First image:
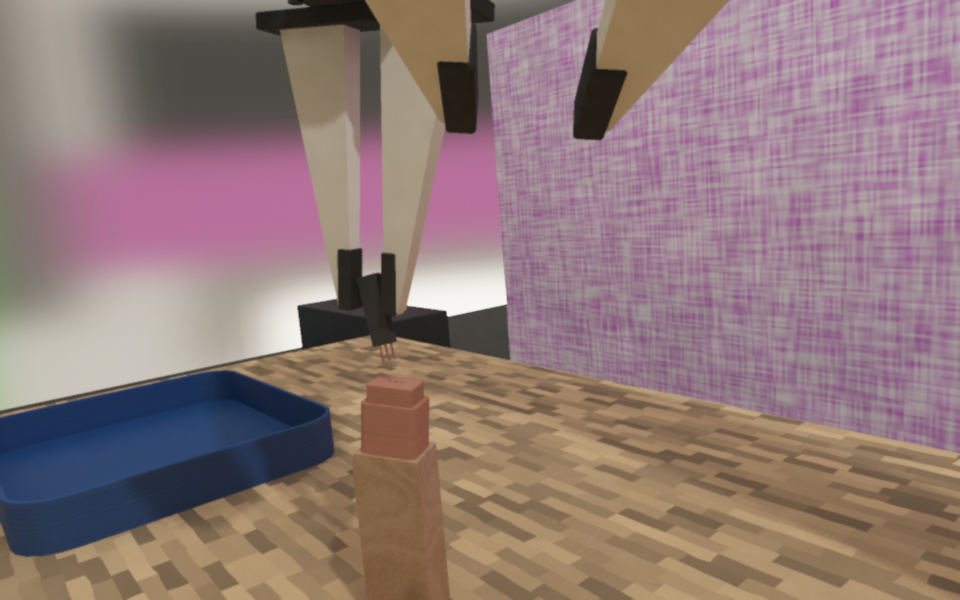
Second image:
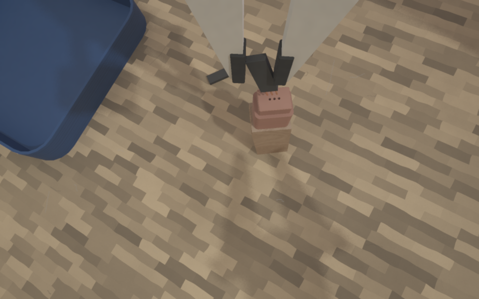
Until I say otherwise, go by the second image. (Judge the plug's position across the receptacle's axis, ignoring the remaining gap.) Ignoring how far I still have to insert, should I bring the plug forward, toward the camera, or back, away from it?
I should bring it back.

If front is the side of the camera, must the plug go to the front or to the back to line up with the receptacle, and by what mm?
To the back, 1.8 mm.

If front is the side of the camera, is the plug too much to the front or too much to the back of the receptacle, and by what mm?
Too much to the front, 1.8 mm.

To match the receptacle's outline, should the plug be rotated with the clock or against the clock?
against

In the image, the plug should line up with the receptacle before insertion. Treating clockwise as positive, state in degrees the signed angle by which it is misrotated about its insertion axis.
+8.5°

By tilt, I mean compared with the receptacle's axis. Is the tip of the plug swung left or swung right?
It's swung right.

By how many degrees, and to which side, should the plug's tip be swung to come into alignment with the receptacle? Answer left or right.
18.5 degrees, left

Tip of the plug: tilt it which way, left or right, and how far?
18.5° to the left

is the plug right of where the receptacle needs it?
no

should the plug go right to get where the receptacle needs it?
yes

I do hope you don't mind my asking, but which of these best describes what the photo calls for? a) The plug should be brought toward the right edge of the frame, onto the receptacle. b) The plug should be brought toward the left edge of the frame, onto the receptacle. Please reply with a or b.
a
